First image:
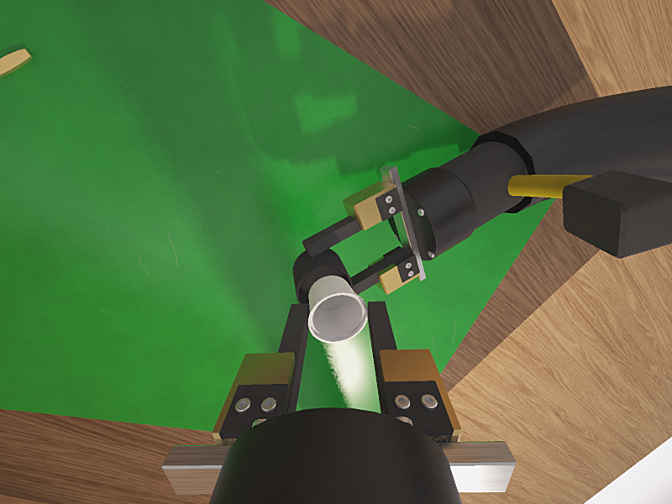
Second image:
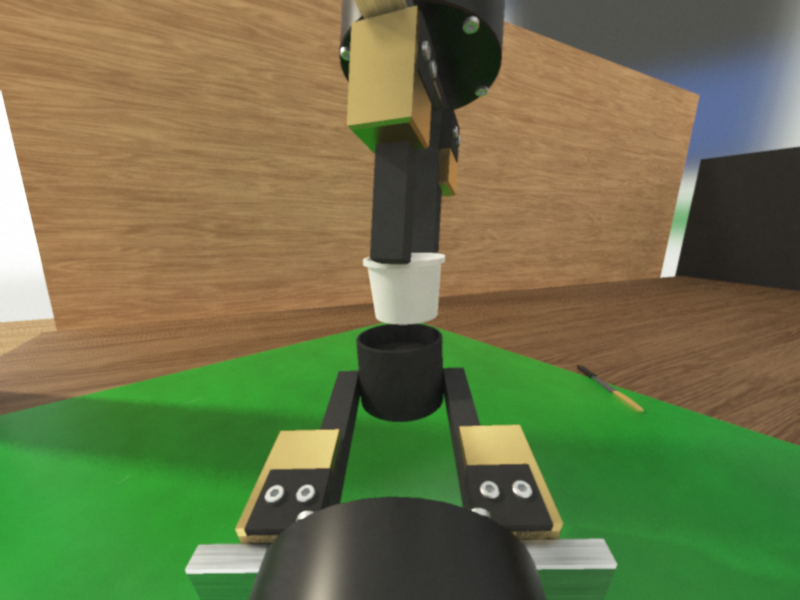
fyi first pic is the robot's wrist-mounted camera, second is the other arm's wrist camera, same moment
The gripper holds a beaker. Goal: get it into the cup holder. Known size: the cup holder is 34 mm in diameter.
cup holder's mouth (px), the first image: (325, 291)
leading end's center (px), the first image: (329, 294)
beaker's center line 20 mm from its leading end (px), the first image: (337, 314)
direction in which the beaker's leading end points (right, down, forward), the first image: [-0.22, -0.41, 0.88]
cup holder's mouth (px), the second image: (399, 335)
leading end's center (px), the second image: (406, 314)
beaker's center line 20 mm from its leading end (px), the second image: (404, 266)
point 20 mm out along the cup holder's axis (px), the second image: (396, 289)
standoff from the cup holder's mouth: 9.8 mm
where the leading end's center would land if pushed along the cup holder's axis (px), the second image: (407, 337)
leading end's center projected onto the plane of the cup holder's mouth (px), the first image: (326, 285)

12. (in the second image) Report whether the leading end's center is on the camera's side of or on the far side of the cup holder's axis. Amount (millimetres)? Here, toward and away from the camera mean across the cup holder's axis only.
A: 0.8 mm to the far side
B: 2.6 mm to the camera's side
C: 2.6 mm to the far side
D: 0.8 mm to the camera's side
B

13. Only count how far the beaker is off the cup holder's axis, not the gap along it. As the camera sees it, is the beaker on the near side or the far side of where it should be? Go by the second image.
the near side

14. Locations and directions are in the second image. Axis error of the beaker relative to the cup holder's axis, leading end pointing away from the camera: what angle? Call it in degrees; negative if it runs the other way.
0
